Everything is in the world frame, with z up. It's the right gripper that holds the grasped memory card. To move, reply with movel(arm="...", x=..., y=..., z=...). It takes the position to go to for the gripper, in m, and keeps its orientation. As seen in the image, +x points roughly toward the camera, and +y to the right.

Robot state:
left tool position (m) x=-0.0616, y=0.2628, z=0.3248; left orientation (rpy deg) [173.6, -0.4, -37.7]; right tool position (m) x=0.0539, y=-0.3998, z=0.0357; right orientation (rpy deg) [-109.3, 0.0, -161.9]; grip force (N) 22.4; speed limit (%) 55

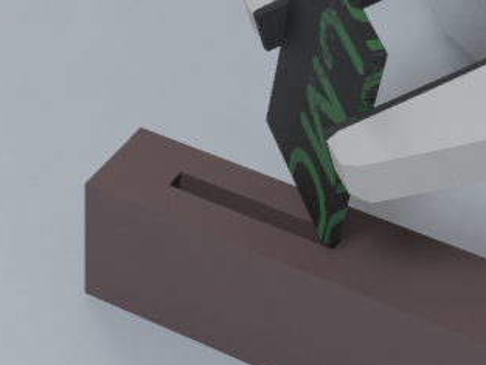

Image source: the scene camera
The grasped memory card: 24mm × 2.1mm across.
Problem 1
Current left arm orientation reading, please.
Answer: [173.6, -0.4, -37.7]

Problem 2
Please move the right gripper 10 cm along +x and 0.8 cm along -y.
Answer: movel(arm="right", x=0.1539, y=-0.4078, z=0.0357)

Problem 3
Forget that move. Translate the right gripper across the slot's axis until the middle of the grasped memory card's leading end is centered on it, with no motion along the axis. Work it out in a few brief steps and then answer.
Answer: Now at x=0.0539, y=-0.3998, z=0.0357
Move by x=0.0022, y=-0.0058, z=0.0000
x: 0.0539 + 0.0022 = 0.0561
y: -0.3998 - 0.0058 = -0.4056
z: 0.0357 + 0.0000 = 0.0357
Answer: movel(arm="right", x=0.0561, y=-0.4056, z=0.0357)
